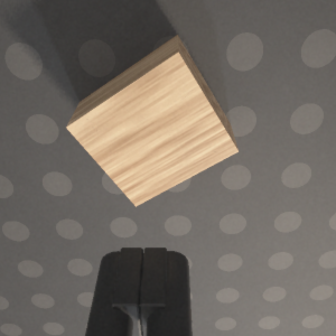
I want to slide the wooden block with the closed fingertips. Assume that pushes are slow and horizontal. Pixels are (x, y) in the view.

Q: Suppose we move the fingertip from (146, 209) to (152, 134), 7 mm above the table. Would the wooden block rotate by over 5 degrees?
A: Yes.
